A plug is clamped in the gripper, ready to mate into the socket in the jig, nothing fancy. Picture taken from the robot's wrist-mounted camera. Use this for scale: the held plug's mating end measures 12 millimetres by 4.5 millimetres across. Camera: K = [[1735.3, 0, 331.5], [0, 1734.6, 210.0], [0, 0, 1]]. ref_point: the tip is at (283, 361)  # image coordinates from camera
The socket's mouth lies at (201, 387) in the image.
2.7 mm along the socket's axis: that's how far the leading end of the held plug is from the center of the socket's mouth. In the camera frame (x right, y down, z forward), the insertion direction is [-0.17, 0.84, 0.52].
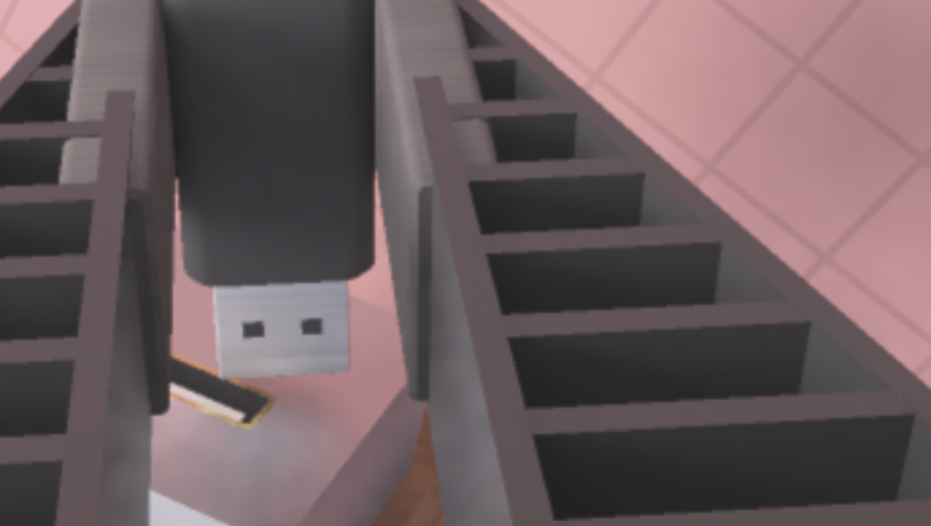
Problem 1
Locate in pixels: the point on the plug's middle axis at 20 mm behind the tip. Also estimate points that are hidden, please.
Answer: (276, 181)
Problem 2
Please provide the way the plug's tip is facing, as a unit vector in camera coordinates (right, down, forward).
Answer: [0.02, 0.83, 0.56]
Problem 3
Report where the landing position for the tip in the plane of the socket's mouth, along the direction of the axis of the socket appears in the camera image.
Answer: (279, 384)
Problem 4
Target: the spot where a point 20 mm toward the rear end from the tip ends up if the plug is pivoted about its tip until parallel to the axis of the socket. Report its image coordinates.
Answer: (319, 177)
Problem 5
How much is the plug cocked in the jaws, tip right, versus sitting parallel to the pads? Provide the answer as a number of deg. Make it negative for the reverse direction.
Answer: 0
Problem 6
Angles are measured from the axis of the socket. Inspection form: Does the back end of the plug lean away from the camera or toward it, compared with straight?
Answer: The back end leans 4° toward the camera.
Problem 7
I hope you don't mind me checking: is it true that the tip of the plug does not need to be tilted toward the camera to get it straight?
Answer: No
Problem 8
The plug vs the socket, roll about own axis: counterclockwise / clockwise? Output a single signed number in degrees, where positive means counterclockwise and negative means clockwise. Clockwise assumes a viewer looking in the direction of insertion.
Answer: 28
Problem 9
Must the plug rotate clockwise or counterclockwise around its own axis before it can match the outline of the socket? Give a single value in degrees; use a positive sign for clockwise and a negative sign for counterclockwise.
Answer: 28
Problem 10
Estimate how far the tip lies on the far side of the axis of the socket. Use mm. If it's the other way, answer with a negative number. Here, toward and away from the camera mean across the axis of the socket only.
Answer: 2.4
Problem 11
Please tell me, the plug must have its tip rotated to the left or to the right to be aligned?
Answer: To the left.
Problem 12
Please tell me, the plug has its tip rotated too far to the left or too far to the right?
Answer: Too far to the right.
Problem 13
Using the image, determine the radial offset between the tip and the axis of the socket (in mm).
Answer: 7.5
